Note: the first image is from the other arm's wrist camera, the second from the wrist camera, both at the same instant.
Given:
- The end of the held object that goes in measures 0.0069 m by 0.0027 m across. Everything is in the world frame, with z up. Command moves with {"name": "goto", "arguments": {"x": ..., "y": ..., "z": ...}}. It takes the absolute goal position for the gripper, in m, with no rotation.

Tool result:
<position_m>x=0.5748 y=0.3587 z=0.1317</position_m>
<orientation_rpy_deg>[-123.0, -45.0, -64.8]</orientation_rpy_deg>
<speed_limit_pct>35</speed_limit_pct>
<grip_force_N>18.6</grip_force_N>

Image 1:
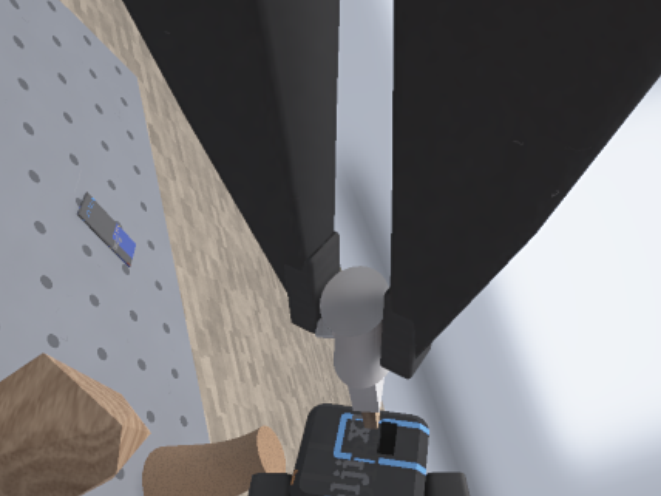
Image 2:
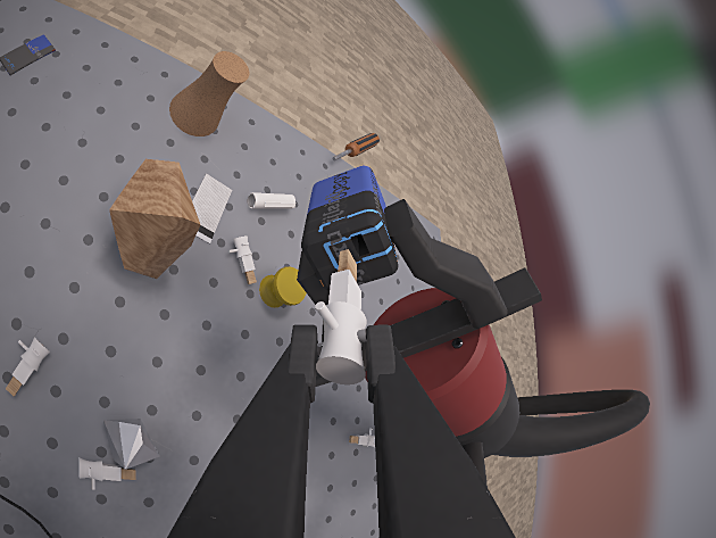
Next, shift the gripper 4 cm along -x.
{"name": "goto", "arguments": {"x": 0.5348, "y": 0.3587, "z": 0.1317}}
